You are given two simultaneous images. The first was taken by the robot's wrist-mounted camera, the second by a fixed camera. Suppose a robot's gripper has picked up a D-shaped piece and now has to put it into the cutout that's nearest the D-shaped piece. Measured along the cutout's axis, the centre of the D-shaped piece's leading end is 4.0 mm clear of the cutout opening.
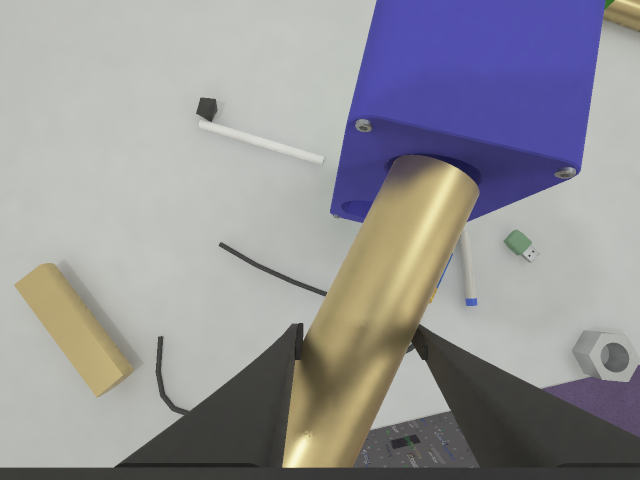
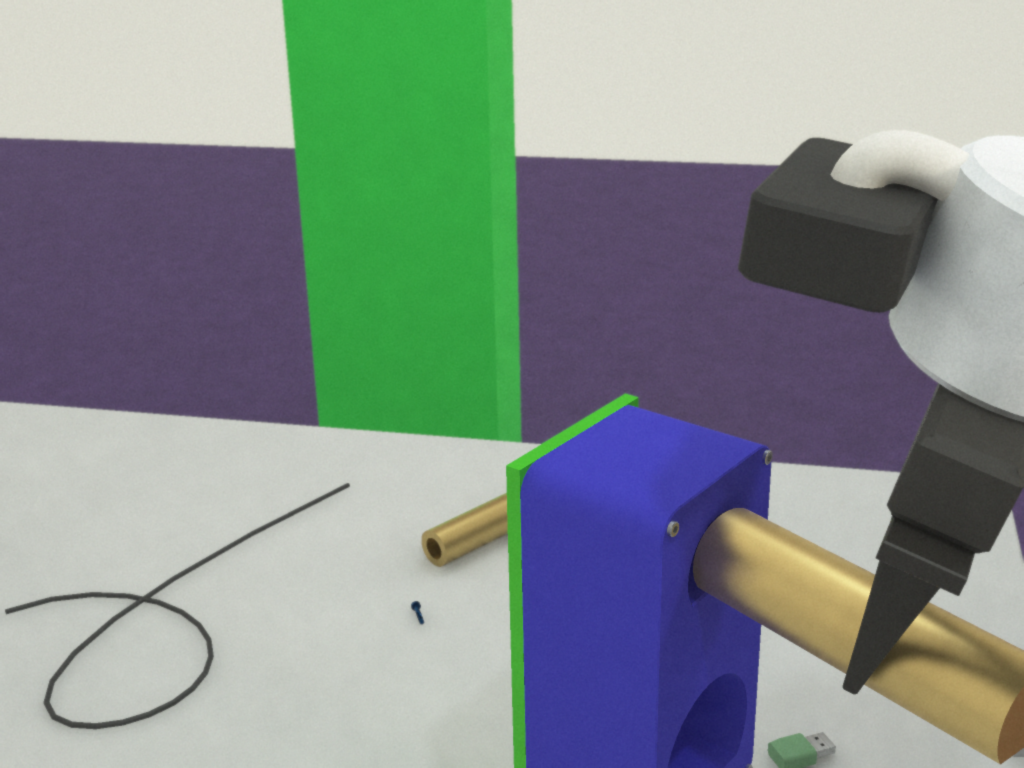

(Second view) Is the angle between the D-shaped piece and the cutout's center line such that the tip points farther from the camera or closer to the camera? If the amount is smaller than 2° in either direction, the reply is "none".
farther
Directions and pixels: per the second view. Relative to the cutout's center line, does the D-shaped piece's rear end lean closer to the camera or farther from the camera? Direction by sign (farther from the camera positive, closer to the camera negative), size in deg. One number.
-11
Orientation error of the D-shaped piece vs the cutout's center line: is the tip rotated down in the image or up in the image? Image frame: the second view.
up
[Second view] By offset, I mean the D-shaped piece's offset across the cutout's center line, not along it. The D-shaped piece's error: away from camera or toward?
Toward the camera.
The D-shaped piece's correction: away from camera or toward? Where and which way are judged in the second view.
Away from the camera.
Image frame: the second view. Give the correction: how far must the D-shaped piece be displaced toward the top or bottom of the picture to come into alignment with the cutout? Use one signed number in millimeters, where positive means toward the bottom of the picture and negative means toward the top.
+4.5 mm
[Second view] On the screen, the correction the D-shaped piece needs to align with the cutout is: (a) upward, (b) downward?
(b) downward
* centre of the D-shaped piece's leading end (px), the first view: (434, 180)
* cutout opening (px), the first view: (431, 174)
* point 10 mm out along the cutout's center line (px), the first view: (426, 199)
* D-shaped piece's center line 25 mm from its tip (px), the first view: (404, 240)
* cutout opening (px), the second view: (715, 561)
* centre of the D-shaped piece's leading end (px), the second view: (726, 551)
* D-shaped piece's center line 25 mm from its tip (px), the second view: (781, 581)
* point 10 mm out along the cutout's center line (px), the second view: (741, 570)
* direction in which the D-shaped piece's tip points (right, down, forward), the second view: [-0.61, -0.31, 0.73]
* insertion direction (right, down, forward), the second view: [-0.78, -0.24, 0.57]
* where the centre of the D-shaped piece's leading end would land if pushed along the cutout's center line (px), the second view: (716, 547)
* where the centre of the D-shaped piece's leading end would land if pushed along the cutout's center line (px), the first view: (436, 170)
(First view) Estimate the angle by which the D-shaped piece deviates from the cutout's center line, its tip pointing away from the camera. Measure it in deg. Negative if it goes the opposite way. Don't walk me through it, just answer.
4
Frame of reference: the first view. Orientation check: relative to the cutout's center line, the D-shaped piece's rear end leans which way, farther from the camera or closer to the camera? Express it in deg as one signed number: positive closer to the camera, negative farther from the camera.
4
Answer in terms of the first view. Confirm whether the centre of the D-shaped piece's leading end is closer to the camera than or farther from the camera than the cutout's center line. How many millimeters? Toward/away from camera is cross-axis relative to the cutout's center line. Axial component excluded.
5.1 mm closer
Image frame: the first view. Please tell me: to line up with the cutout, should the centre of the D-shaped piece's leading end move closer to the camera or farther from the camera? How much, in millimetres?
5.1 mm farther
